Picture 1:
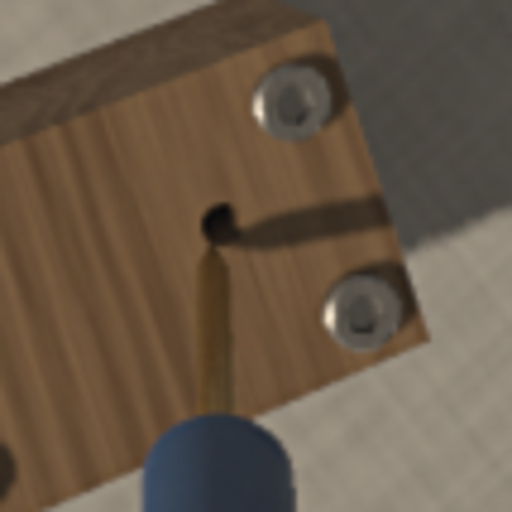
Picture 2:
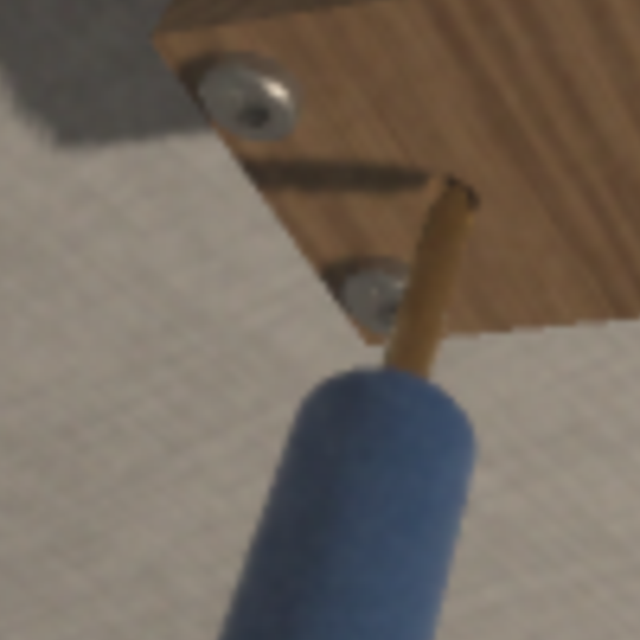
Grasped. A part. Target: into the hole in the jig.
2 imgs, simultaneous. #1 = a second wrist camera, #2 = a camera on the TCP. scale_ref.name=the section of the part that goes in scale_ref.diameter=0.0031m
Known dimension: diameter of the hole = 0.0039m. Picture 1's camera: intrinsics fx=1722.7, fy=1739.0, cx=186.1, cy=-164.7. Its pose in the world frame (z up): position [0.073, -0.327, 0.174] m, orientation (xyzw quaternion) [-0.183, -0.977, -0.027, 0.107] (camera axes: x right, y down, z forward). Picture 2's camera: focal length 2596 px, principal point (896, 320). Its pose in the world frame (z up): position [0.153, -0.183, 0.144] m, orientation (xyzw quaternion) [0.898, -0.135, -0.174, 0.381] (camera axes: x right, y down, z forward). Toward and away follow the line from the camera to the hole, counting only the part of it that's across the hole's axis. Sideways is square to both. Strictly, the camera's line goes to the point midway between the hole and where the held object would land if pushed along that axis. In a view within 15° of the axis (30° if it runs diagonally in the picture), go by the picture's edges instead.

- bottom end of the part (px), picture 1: (211, 245)
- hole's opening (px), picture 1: (221, 225)
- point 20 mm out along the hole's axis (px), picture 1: (283, 286)
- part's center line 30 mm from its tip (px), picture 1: (217, 466)
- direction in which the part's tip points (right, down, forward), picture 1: [0.00, -0.29, 0.96]
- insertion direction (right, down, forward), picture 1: [-0.22, -0.01, 0.98]
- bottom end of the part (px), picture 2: (459, 183)
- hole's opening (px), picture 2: (451, 196)
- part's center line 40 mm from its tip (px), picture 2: (359, 531)
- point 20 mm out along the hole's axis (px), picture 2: (351, 414)
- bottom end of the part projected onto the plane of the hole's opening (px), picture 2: (461, 180)
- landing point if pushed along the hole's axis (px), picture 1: (211, 244)
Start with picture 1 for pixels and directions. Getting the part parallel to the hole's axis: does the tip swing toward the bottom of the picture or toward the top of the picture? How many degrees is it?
down, 16°
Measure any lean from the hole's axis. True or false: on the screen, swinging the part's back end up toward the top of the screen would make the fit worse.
False
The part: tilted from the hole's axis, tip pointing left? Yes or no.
no
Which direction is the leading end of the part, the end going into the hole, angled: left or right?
right
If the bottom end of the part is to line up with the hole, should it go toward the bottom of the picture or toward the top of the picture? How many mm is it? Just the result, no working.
up, 2 mm
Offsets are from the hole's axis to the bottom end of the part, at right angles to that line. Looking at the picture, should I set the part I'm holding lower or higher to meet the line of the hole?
higher
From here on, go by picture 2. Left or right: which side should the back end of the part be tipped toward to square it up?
Left
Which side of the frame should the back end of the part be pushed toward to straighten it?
Left
